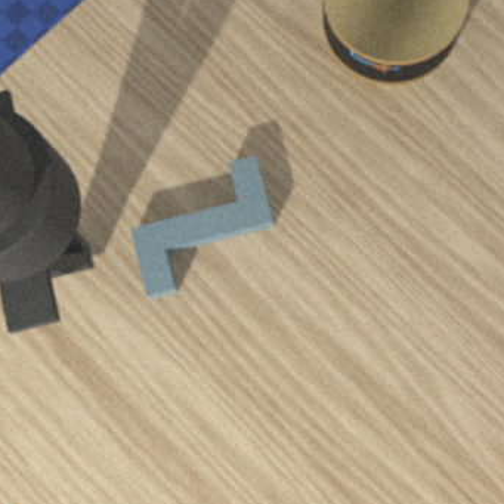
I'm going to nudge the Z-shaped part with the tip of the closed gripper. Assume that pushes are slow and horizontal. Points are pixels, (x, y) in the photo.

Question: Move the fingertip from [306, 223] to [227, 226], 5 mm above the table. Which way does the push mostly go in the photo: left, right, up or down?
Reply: left

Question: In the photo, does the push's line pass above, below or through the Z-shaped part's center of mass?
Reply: Through it

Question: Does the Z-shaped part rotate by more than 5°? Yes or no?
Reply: No
